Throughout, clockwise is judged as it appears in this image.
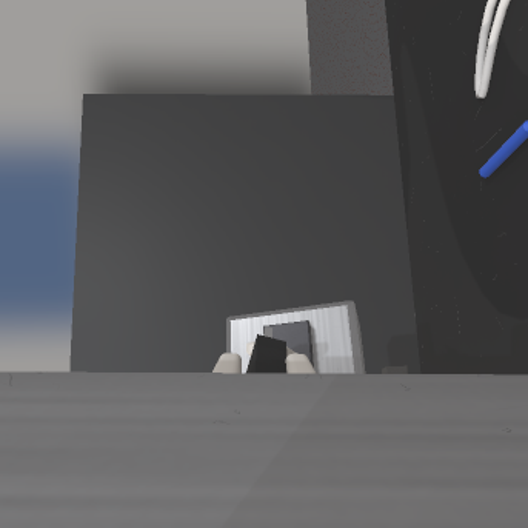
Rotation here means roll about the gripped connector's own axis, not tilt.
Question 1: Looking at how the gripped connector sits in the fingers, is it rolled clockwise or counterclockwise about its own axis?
clockwise
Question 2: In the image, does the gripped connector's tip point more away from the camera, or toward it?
away
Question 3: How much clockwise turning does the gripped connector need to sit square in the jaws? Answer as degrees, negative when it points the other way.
-15
